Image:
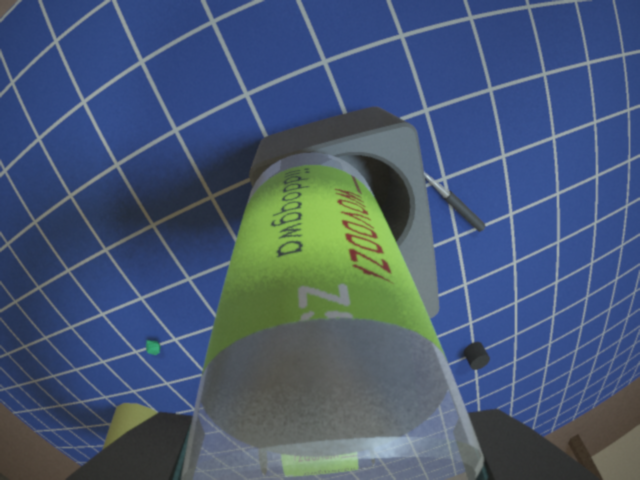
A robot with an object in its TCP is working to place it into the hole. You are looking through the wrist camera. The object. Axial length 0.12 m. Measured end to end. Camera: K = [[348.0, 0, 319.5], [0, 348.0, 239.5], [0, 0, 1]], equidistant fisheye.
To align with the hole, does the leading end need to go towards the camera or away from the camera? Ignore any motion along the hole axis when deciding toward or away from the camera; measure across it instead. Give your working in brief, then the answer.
Leading end at (310, 211), hole at (353, 215)
Gap along the axis ≈ 9.4 mm
Pushed straight in, it lands at (309, 203)
Its miss has a component of 22.6 px towards the camera
Scale that way ≈ 1.93 px/mm
Offset = 22.6 / 1.93 = 11.7 mm
Answer: Away

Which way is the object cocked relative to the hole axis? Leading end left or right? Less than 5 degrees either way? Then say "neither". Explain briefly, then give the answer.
Leading end at (310, 211)
50 mm back along its center line: (316, 281)
If it were straight, that would be at (320, 277)
The difference has a component of 4.9 px left
At about 3.16 px/mm, that's 4.9 / 3.16 = 1.6 mm
Its back end leans asin(1.6 / 50) = 2° that way, so its leading end points right
Answer: neither

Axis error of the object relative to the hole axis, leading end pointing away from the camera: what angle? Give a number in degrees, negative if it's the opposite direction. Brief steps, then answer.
Leading end at (310, 211)
50 mm back along its center line: (316, 281)
If it were straight, that would be at (320, 277)
The difference has a component of 3.1 px away from the camera
At about 2.59 px/mm, that's 3.1 / 2.59 = 1.2 mm
Its back end leans asin(1.2 / 50) = 1° that way, so its leading end points towards the camera
Answer: -1

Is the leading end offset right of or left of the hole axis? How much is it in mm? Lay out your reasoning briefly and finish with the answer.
Leading end at (310, 211), hole at (353, 215)
Gap along the axis ≈ 9.4 mm
Pushed straight in, it lands at (309, 203)
Its miss has a component of 39.1 px left
Scale that way ≈ 2.13 px/mm
Offset = 39.1 / 2.13 = 18.4 mm
Answer: Left, 18.4 mm
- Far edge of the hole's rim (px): (365, 263)
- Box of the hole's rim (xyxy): [292, 156, 411, 266]
